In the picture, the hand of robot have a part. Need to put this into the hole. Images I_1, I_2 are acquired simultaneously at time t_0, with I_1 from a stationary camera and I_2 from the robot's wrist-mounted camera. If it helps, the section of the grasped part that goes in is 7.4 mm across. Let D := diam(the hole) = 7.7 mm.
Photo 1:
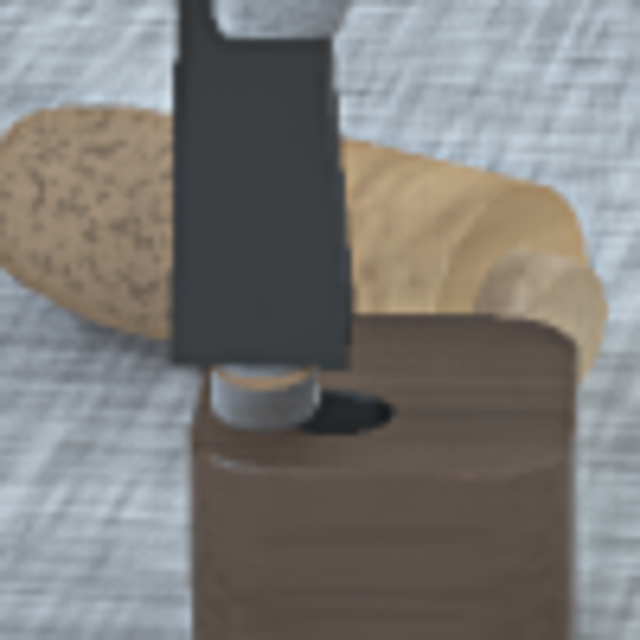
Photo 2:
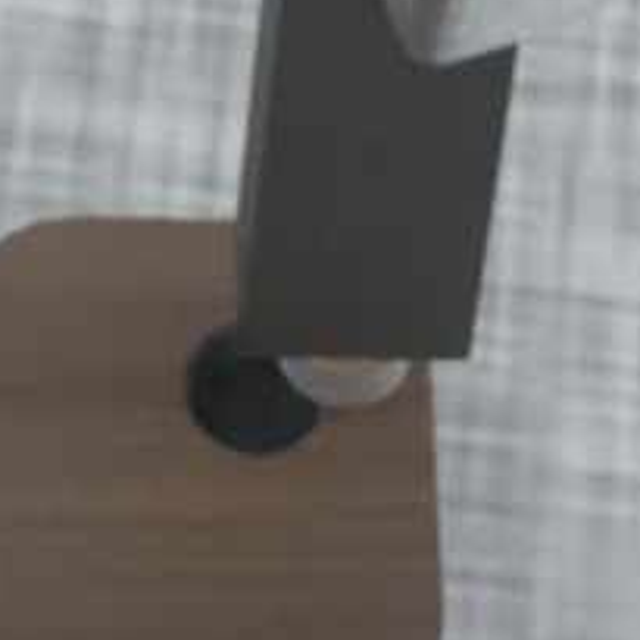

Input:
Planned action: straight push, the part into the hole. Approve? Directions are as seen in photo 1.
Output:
Not yet. Swing the part's upper end 10° away from the camera, pivoting on its tip. Shift the part 4.9 mm right and 1.2 mm away from the camera. Then guide it straight in.
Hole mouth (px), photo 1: (335, 412)
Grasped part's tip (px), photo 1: (265, 405)
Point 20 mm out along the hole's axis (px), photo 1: (334, 141)
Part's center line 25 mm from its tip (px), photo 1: (255, 88)
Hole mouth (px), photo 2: (257, 387)
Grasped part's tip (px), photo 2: (343, 353)
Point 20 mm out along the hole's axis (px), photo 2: (273, 210)
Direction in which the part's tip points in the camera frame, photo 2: [-0.12, 0.40, 0.91]
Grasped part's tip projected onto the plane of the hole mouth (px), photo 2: (341, 361)
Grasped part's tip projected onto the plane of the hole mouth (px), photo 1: (265, 420)
